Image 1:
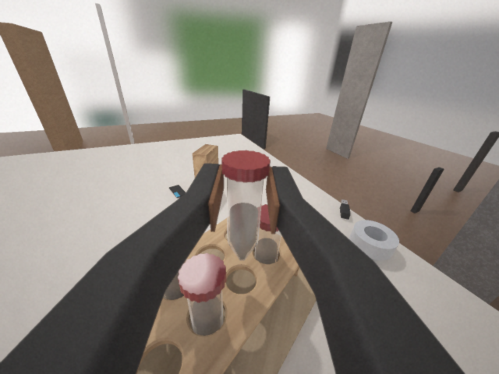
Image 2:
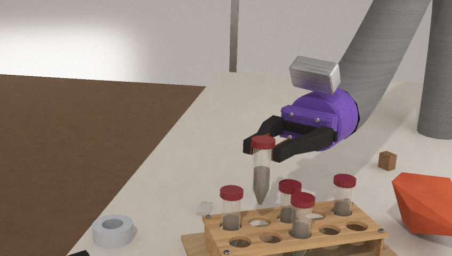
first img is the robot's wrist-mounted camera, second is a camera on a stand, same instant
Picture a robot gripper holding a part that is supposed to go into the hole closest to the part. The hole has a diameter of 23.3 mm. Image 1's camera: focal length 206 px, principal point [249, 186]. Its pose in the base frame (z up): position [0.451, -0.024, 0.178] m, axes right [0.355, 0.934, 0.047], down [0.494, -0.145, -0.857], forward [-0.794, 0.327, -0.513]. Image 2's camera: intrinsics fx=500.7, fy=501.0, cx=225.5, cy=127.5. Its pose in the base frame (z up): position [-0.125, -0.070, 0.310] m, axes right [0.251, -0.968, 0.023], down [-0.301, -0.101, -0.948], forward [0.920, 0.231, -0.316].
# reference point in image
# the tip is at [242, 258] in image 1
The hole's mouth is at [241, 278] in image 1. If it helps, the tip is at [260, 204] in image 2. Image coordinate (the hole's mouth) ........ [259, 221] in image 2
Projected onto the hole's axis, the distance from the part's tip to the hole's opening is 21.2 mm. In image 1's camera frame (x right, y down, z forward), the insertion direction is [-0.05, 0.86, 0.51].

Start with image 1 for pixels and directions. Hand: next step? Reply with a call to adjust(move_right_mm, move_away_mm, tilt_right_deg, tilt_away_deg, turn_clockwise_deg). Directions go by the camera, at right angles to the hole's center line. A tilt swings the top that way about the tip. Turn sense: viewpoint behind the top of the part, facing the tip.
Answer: adjust(0.0, -0.9, 0, 0, 0)
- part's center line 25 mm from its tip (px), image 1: [243, 231]
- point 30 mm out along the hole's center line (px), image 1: [242, 250]
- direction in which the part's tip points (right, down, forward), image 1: [-0.05, 0.86, 0.51]
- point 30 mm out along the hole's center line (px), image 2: [260, 196]
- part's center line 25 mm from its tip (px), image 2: [261, 183]
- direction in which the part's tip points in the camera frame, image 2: [-0.03, 0.95, 0.32]
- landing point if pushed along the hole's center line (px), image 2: [259, 221]
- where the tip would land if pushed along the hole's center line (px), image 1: [241, 277]
